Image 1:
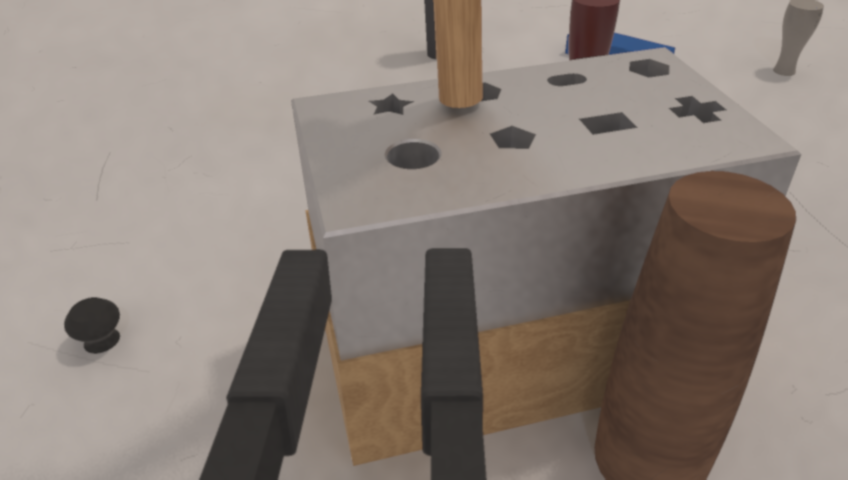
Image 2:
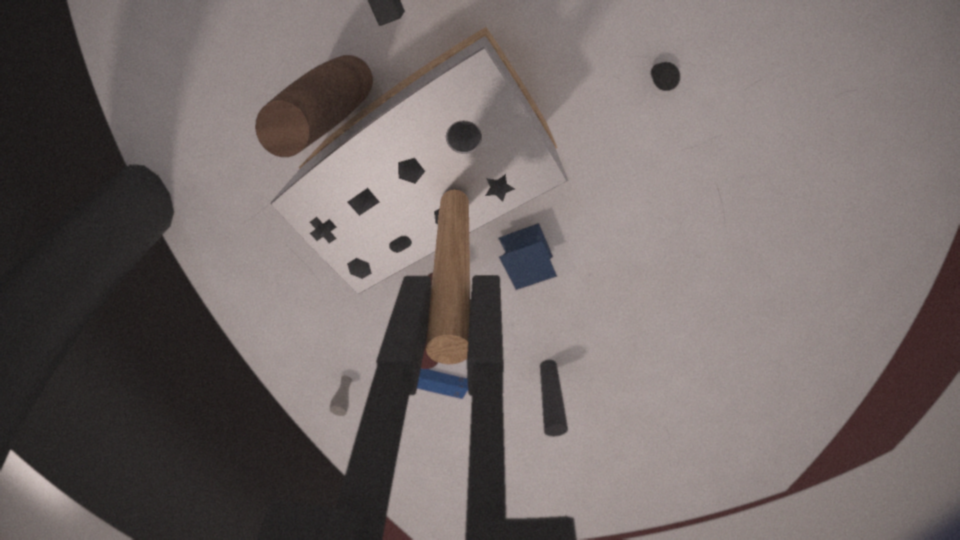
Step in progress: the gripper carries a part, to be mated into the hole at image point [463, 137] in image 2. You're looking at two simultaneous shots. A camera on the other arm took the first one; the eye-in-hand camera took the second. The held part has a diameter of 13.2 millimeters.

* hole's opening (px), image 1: (413, 153)
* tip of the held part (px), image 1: (460, 97)
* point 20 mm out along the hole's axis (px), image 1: (410, 86)
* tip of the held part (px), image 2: (454, 202)
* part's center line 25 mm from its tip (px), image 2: (453, 232)
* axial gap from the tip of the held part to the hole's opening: 2.0 mm
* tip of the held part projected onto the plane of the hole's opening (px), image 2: (454, 200)
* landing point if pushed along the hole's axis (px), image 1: (460, 103)

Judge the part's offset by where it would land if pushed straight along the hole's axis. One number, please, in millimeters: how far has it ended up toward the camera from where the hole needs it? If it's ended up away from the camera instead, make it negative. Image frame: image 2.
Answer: -31.1 mm

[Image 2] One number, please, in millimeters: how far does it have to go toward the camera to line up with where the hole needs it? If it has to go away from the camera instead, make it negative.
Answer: +31.1 mm

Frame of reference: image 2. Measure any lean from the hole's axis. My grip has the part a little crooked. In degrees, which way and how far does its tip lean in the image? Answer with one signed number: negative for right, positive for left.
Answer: 3°

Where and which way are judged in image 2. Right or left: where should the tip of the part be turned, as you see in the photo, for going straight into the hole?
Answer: right
